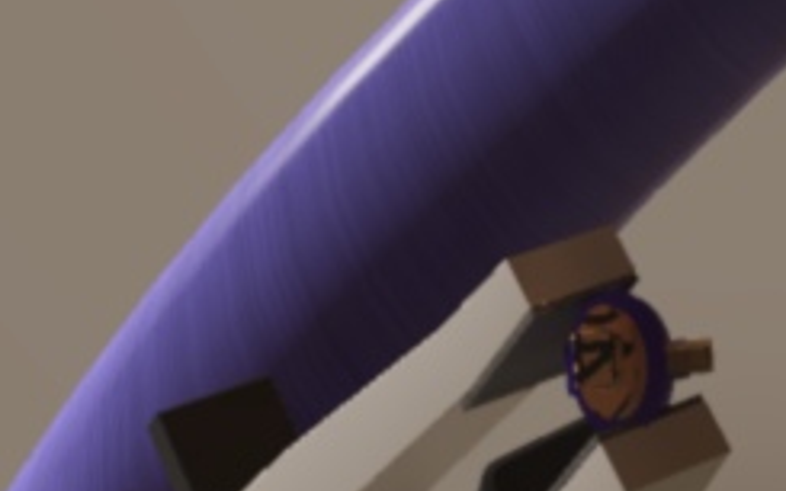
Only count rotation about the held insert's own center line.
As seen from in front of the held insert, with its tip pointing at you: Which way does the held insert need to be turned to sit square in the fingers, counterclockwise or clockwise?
Counterclockwise
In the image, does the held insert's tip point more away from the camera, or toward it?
Toward
